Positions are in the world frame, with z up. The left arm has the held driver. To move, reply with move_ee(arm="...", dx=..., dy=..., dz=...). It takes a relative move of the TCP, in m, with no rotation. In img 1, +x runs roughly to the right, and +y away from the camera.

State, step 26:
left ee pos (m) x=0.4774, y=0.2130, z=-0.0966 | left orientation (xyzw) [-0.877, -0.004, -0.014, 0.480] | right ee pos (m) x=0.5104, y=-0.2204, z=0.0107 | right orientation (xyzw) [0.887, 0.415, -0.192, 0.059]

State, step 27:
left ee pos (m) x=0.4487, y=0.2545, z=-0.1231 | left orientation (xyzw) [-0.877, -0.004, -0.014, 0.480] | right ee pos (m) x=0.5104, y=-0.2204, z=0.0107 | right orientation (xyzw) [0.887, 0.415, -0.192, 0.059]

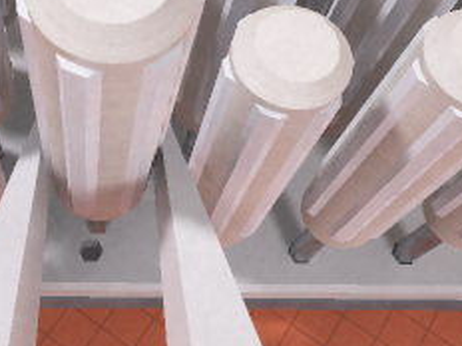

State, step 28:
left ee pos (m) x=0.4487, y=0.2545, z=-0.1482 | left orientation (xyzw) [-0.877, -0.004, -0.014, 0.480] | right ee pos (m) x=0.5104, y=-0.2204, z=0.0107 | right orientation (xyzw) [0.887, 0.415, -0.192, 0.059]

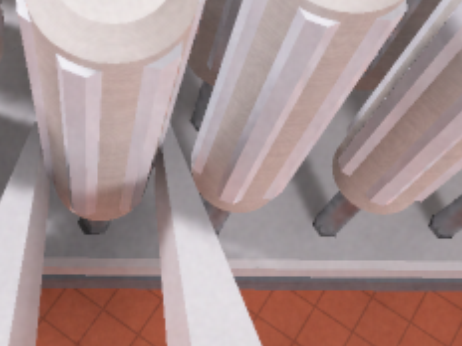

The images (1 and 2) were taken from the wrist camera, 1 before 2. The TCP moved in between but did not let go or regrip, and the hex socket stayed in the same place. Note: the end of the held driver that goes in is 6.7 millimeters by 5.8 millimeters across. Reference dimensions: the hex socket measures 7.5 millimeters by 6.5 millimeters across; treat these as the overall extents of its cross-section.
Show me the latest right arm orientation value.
[0.887, 0.415, -0.192, 0.059]

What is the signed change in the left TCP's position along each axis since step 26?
x=-0.0287, y=0.0415, z=-0.0516

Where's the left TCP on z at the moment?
-0.1482 m
